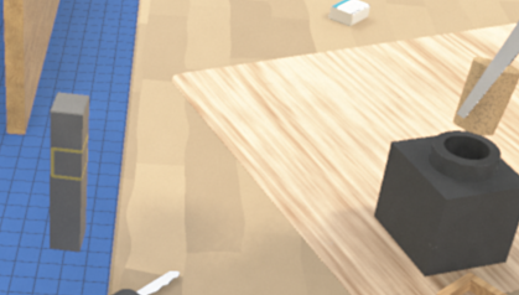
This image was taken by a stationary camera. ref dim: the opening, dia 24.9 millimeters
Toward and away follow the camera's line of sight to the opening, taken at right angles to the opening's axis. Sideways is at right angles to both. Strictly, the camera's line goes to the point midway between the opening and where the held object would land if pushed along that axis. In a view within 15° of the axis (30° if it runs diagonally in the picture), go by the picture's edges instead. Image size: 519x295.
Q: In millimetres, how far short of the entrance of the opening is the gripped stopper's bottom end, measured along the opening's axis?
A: 13 mm
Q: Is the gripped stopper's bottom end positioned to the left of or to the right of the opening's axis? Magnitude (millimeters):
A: 0 mm
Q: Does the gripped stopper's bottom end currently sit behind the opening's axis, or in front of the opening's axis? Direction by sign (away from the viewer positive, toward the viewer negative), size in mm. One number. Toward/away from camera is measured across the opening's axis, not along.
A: 0
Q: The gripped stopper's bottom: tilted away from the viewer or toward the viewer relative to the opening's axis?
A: toward
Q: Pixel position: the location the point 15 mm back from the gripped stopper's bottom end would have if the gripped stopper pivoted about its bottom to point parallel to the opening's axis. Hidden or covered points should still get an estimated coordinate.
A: x=480, y=103
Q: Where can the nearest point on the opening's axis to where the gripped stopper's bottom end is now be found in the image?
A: x=472, y=127
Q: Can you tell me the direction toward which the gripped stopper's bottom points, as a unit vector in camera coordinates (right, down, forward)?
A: [-0.22, 0.89, 0.40]
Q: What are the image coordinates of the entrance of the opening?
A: x=466, y=147
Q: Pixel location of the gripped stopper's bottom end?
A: x=473, y=127
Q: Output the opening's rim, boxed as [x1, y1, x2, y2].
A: [443, 135, 490, 159]
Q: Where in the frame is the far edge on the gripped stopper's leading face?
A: x=474, y=122
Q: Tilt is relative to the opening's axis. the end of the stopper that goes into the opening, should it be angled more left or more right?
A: right
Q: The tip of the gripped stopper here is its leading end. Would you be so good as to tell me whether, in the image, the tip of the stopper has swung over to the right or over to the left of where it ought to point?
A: It has swung 5° over to the left.
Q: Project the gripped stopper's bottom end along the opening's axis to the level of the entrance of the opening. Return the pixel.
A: x=467, y=147
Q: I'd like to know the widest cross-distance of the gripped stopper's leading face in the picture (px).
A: 43 px
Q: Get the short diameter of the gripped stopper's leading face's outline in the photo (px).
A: 10 px
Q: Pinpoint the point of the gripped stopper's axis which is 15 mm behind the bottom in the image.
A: x=483, y=101
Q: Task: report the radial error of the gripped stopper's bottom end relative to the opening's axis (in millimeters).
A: 0 mm
